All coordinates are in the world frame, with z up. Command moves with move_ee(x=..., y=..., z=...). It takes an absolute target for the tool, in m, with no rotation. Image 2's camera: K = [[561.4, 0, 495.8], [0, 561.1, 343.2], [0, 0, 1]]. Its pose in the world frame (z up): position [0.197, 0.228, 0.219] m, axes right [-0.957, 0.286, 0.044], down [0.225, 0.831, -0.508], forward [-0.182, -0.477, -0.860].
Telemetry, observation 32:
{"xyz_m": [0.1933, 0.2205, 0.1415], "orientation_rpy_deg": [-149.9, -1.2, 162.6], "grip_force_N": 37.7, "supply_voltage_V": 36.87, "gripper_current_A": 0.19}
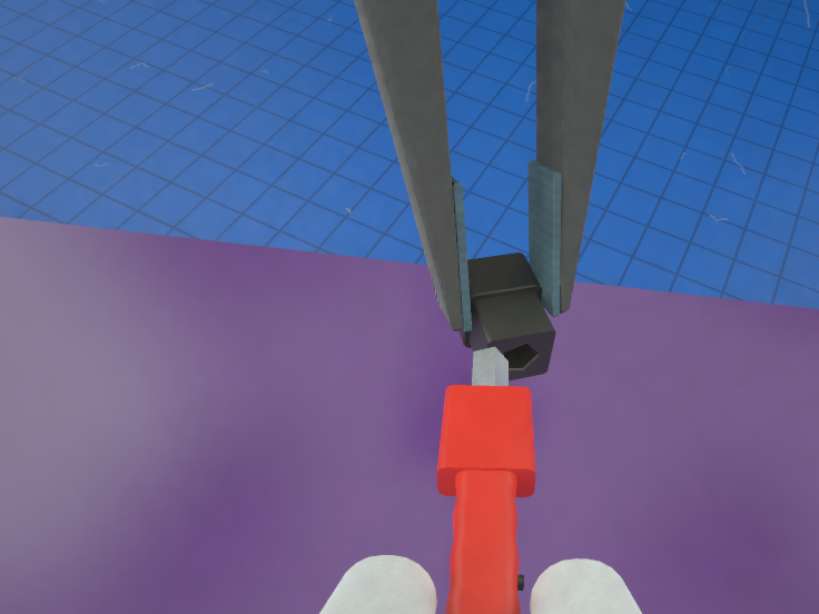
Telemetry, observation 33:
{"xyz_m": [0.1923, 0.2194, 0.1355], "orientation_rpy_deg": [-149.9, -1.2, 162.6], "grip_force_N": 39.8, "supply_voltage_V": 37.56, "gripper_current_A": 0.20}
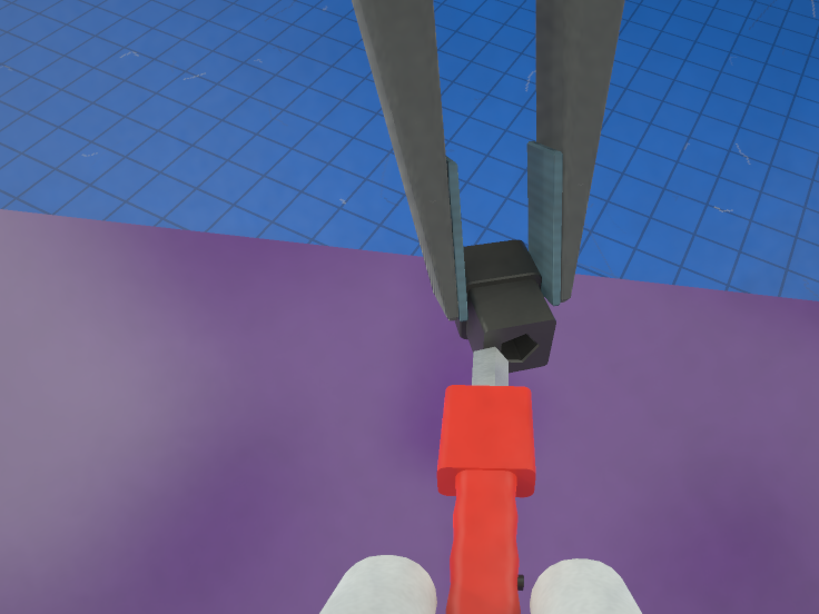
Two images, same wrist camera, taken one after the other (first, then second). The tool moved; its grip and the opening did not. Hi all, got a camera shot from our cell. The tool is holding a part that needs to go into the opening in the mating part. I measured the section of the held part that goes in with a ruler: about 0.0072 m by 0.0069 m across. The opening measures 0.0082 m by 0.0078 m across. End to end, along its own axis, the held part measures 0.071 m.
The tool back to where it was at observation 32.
move_ee(x=0.1933, y=0.2205, z=0.1415)
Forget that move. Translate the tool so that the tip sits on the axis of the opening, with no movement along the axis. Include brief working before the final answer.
Now at [0.1923, 0.2194, 0.1355]
Move by [-0.0064, 0.0001, -0.0007]
x: 0.1923 - 0.0064 = 0.1859
y: 0.2194 + 0.0001 = 0.2195
z: 0.1355 - 0.0007 = 0.1348
Answer: move_ee(x=0.1859, y=0.2195, z=0.1348)
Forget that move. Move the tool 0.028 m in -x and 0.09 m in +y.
move_ee(x=0.1643, y=0.3094, z=0.1355)
